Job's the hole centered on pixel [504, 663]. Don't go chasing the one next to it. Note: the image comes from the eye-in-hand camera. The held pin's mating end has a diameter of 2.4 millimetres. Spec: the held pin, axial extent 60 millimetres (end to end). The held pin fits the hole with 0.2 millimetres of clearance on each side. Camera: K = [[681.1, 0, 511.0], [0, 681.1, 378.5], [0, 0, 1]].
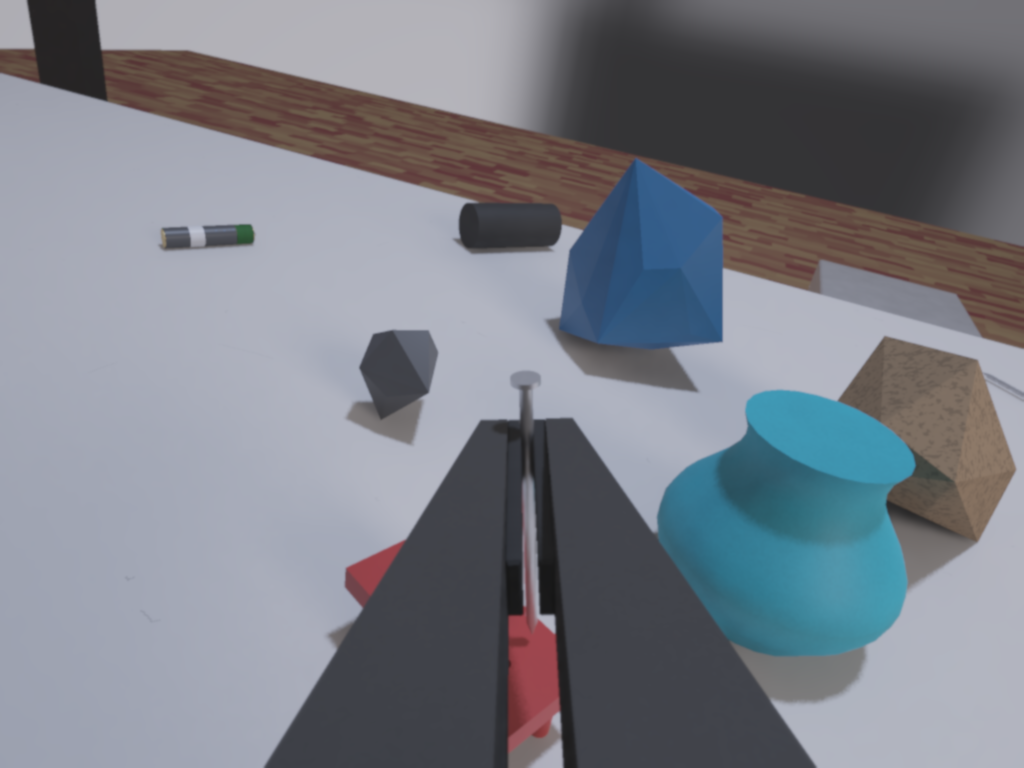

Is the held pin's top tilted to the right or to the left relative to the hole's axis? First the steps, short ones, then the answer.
Tip at x=532, y=633
50 mm back along its center line: x=526, y=429
If it were straight, that would be at x=581, y=436
The difference has a component of 55.0 px to the left
At about 5.77 px/mm, that's 55.0 / 5.77 = 9.5 mm
Its top leans asin(9.5 / 50) = 11° that way, so its tip points to the right
Answer: left
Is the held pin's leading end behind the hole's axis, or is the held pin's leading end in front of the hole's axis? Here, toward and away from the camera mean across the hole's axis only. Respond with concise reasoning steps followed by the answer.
Tip at x=532, y=633, hole at x=504, y=663
Gap along the axis ≈ 2.3 mm
Pushed straight in, it lands at x=530, y=641
Its miss has a component of 28.3 px away from the viewer
Scale that way ≈ 3.98 px/mm
Offset = 28.3 / 3.98 = 7.1 mm
Answer: behind
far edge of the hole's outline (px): x=506, y=657
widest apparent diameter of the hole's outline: 14 px
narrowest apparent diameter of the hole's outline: 11 px
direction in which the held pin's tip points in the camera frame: [0.03, 0.89, 0.46]
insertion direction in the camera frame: [-0.16, 0.86, 0.48]
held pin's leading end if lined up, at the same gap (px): x=506, y=655
